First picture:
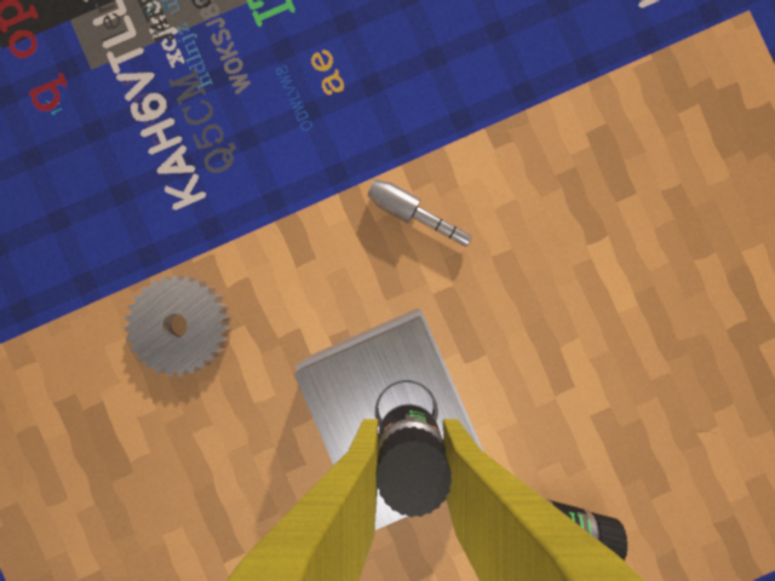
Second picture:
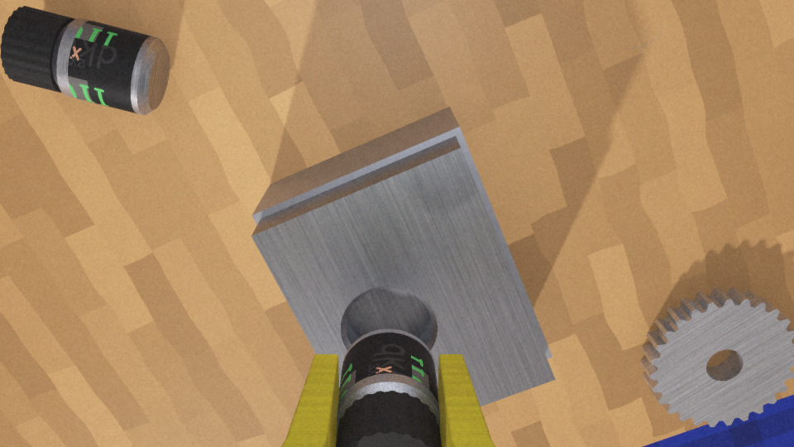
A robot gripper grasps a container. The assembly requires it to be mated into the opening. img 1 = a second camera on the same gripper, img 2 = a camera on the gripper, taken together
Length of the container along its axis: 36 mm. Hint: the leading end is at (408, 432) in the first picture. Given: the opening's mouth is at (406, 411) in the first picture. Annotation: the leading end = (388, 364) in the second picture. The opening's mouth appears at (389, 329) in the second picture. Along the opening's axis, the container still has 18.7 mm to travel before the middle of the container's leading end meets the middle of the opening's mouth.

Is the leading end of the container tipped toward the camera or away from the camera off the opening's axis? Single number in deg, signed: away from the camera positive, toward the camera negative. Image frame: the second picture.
0

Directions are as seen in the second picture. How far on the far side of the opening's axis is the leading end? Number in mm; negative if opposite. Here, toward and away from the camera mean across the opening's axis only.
-1.7

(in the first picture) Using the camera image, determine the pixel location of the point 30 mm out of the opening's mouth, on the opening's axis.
(409, 438)

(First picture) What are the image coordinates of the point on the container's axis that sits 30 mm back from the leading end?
(412, 469)

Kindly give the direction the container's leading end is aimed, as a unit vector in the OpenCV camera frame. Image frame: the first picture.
[0.00, 0.02, 1.00]

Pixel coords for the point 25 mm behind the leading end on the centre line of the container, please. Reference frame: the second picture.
(388, 436)

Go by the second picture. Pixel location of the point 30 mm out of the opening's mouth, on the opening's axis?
(389, 400)

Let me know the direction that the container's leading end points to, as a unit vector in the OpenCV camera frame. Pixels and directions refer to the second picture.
[0.00, -0.35, 0.94]

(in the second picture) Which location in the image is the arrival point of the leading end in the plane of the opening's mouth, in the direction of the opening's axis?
(388, 324)

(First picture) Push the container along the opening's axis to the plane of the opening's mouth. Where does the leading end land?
(406, 416)
